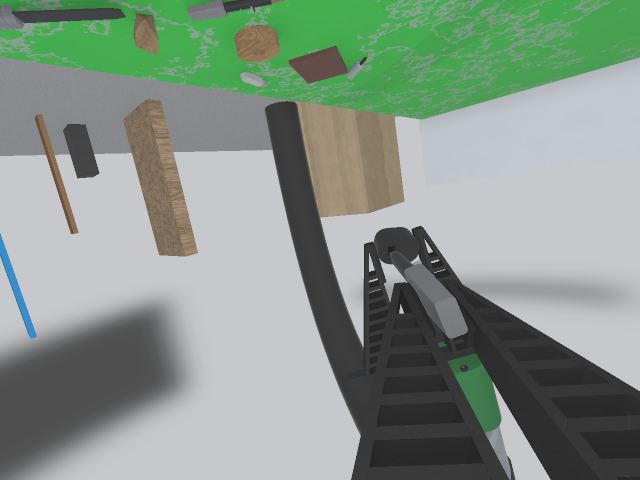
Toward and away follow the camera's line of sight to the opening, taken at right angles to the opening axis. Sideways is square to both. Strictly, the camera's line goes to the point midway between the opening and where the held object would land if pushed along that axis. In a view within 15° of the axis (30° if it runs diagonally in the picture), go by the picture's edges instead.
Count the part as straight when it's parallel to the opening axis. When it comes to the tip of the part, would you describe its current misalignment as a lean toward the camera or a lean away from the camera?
Away
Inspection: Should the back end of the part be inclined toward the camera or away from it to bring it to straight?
The back end should be inclined 13° away from the camera.
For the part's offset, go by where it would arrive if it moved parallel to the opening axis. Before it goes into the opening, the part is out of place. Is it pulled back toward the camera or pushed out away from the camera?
Pulled back
